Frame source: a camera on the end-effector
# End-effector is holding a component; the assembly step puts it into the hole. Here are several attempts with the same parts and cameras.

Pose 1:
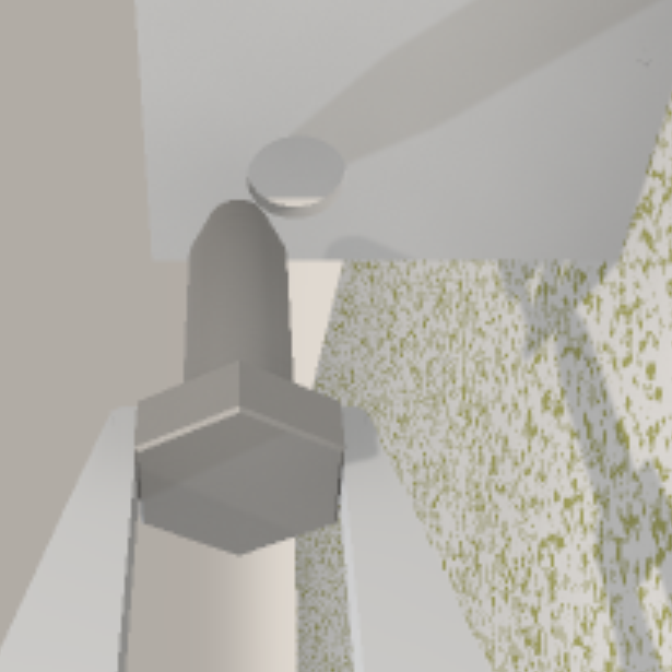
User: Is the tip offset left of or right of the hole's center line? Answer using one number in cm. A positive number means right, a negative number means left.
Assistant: -0.99

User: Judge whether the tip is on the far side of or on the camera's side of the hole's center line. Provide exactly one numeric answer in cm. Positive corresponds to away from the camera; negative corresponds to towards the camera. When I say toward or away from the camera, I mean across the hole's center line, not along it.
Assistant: +0.30

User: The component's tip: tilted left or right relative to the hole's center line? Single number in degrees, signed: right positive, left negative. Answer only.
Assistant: 0.0
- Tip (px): (237, 223)
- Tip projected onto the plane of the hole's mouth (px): (237, 195)
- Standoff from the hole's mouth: 0.75 cm

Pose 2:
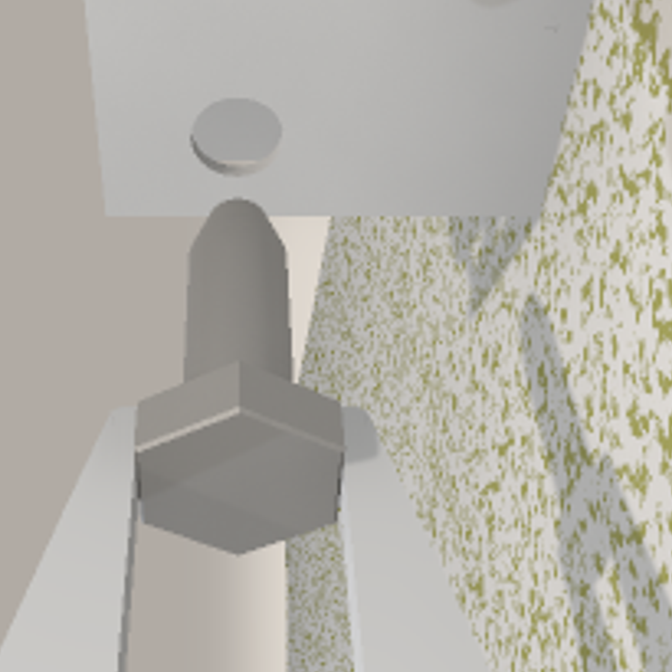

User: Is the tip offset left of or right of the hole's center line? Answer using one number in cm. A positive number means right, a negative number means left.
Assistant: 0.00

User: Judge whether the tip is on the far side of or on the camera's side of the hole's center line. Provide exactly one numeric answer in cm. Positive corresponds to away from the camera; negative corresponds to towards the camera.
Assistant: 0.00

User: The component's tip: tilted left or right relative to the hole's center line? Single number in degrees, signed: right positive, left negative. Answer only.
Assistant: 0.0
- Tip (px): (237, 222)
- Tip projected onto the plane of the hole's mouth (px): (237, 138)
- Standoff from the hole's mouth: 2.43 cm

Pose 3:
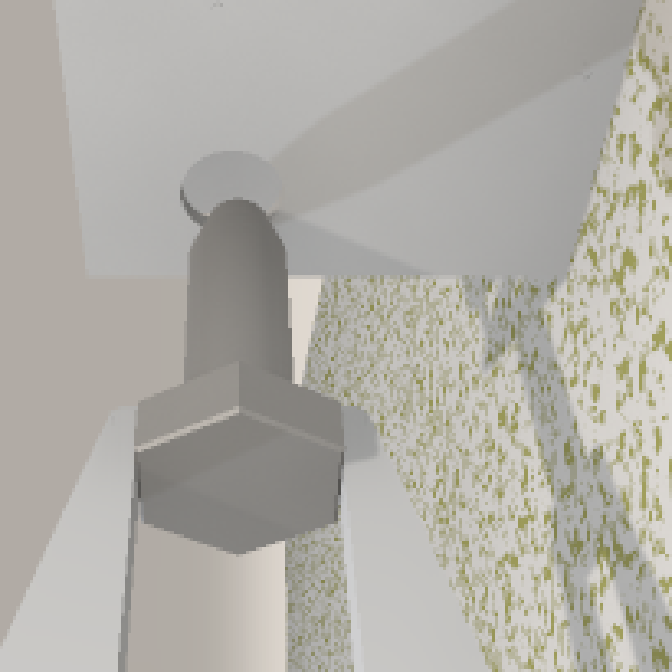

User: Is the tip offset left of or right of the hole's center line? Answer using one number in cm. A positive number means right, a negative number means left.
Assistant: +0.09

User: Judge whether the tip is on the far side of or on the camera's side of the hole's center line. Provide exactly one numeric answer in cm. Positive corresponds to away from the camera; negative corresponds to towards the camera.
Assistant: +0.46

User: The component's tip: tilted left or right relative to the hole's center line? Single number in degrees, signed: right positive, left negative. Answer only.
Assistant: 0.0
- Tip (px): (237, 222)
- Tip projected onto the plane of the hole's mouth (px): (237, 216)
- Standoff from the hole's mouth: 0.15 cm

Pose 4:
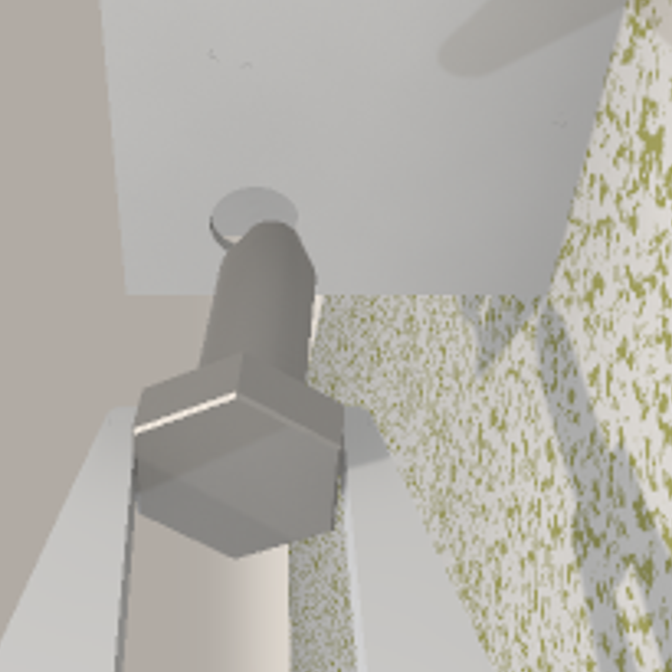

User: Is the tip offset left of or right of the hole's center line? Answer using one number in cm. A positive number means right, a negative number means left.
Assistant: +0.29

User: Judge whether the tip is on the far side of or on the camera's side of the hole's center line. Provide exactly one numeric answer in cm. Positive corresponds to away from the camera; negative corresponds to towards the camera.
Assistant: -1.05

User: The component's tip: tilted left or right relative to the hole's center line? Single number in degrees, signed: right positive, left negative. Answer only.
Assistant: +6.2
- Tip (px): (272, 245)
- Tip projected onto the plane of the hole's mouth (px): (269, 176)
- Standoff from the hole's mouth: 1.94 cm

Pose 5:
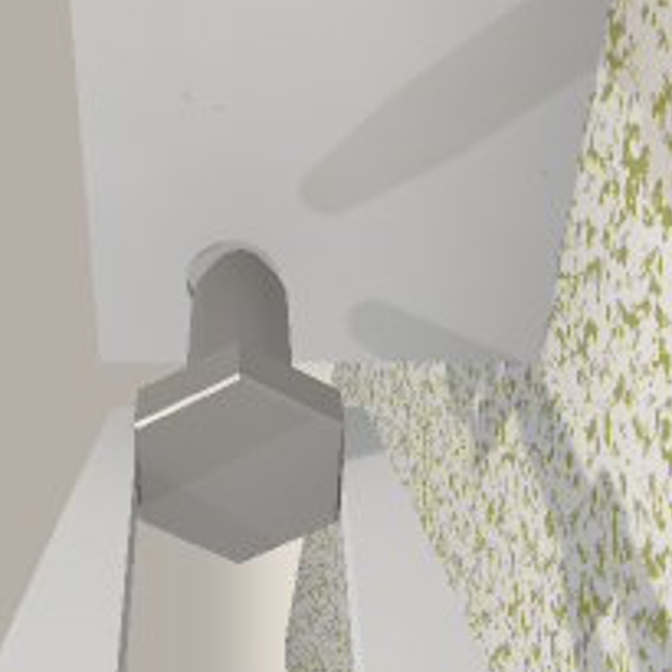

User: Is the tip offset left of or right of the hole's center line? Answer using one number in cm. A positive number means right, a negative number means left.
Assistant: +0.12

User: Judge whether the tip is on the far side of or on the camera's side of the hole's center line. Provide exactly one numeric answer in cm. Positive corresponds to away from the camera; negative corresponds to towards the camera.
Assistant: -0.66

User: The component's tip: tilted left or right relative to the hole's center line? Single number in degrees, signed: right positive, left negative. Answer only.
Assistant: +0.4
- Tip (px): (239, 275)
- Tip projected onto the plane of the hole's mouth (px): (239, 248)
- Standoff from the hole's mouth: 0.91 cm

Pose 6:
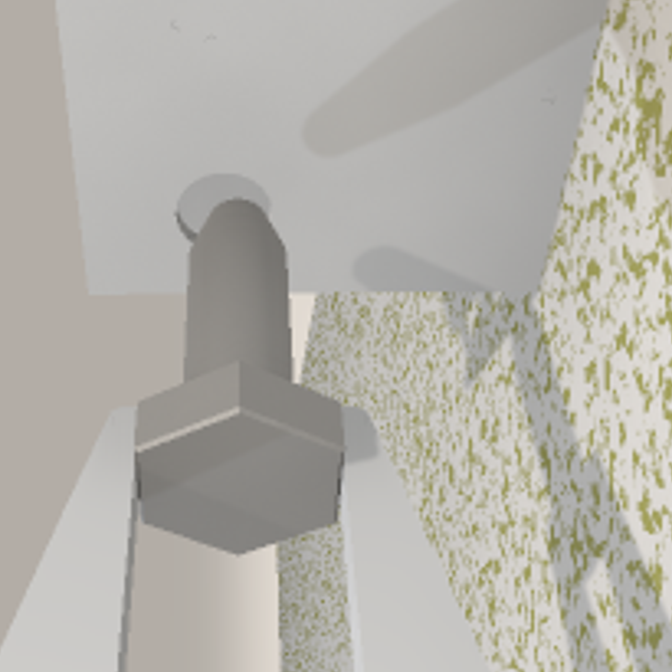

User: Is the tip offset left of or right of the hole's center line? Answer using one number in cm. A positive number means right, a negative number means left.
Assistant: +0.22

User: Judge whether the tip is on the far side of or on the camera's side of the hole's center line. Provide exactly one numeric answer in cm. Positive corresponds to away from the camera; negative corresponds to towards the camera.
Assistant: -0.48

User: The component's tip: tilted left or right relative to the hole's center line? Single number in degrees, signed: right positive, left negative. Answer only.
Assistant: +0.7
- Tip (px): (237, 222)
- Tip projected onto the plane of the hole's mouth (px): (236, 189)
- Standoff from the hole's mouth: 0.94 cm

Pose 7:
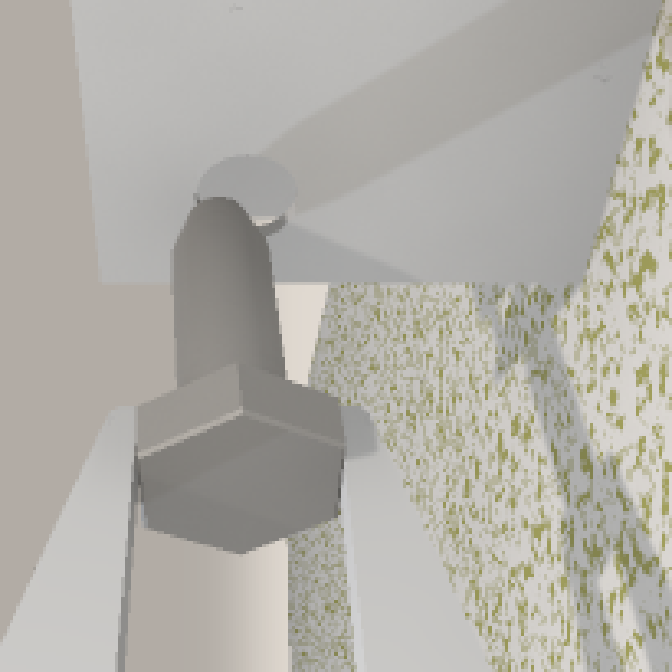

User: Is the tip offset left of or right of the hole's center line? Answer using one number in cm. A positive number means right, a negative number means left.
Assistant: -0.48

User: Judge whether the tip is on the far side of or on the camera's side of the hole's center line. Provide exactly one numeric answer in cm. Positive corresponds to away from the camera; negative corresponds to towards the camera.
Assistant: +0.40

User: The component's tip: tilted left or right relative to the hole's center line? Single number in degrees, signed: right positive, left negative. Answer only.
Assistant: -3.7
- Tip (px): (217, 220)
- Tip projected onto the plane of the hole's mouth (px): (217, 218)
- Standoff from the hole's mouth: 0.05 cm

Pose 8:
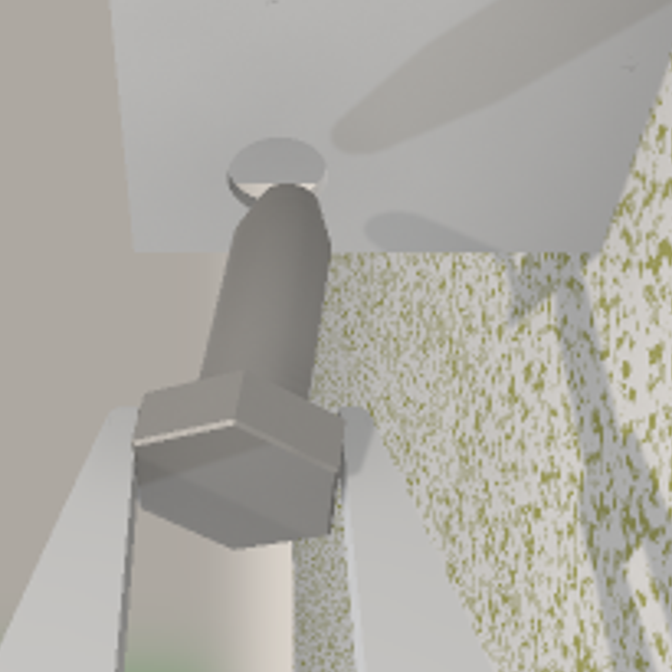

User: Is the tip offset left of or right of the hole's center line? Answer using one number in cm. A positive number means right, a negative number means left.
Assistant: +0.17

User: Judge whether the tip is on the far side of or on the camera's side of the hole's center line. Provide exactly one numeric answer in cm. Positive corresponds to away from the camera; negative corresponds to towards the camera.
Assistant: -0.04

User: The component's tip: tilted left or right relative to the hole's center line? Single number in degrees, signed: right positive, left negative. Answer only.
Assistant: +9.4
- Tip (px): (289, 206)
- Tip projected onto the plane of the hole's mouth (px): (288, 174)
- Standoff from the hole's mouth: 0.76 cm
